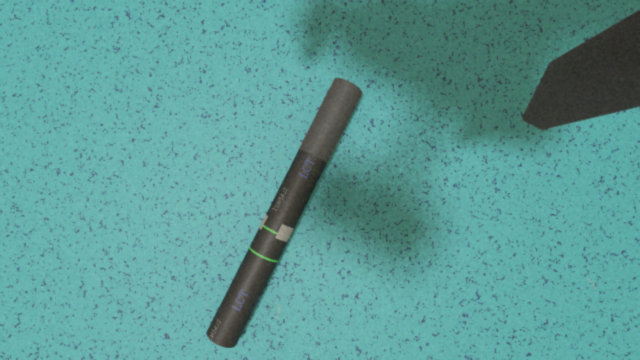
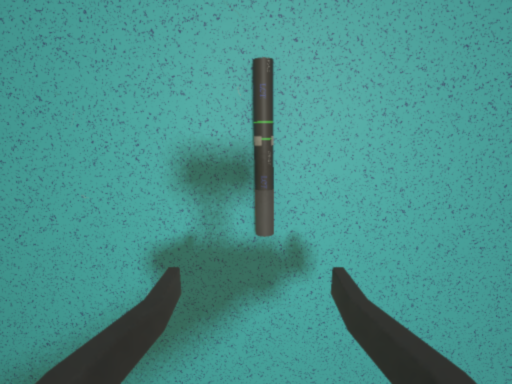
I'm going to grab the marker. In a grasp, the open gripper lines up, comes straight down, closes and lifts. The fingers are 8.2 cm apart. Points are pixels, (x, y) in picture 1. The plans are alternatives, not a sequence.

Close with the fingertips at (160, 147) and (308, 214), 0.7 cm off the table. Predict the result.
It's held firmly, and lifts cleanly.

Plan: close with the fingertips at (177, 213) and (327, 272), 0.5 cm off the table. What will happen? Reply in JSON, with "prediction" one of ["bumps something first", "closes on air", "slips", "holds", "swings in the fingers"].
{"prediction": "holds"}

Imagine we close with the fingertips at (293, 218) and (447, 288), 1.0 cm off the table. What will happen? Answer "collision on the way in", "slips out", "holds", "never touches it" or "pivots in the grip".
collision on the way in

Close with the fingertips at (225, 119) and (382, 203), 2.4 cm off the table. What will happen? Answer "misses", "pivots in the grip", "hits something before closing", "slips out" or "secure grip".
misses

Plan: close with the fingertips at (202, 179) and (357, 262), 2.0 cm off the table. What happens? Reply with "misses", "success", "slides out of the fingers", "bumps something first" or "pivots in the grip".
misses

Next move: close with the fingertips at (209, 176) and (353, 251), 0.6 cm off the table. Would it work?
Yes.

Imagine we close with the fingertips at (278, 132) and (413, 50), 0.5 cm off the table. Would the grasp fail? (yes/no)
yes
